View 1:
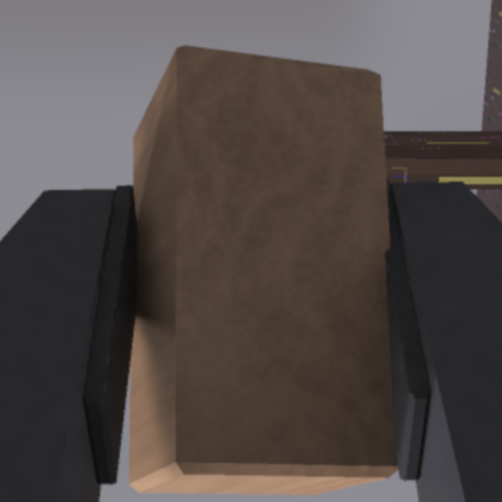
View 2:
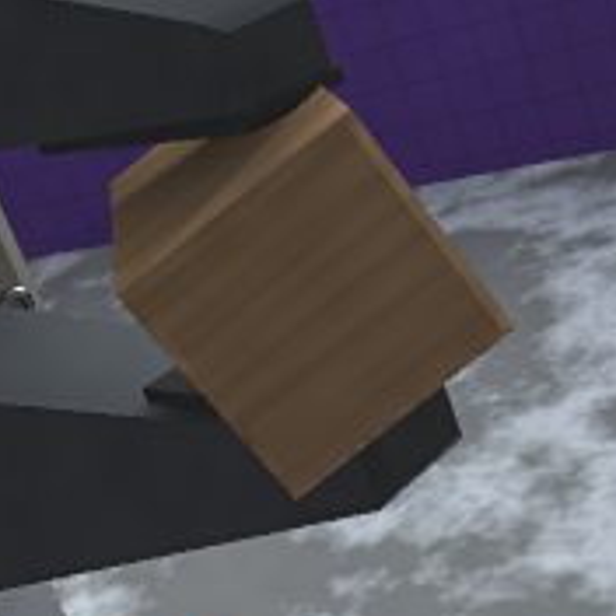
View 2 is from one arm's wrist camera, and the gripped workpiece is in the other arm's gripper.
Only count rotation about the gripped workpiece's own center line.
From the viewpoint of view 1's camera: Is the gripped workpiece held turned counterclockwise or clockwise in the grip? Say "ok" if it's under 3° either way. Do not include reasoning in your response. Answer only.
Clockwise
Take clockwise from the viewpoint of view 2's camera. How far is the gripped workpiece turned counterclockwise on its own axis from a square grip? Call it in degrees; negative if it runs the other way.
18
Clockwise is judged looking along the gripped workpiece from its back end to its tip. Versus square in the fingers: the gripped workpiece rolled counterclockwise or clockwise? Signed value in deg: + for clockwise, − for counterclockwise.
18
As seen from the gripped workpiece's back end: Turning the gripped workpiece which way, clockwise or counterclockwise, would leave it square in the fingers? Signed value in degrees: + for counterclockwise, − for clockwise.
18
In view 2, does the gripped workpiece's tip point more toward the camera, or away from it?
Toward
